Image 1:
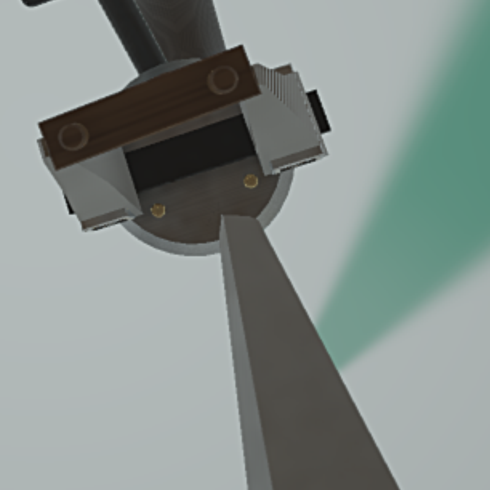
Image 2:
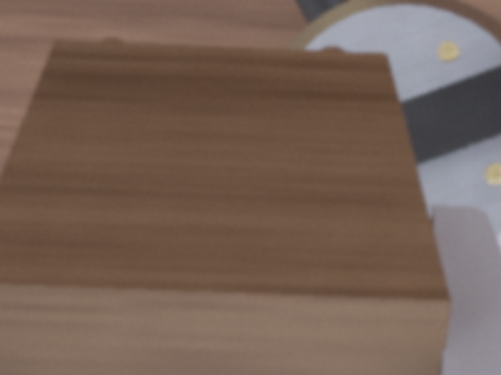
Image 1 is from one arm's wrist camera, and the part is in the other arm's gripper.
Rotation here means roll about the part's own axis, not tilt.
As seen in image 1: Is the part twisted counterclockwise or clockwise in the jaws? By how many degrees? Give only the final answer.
Counterclockwise, 2 degrees
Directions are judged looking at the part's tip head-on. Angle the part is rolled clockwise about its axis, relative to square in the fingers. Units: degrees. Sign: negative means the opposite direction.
-2
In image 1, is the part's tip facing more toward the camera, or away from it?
Toward
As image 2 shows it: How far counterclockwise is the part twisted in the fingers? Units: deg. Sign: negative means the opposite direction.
-2
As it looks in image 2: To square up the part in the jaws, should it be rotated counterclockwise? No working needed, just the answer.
Yes
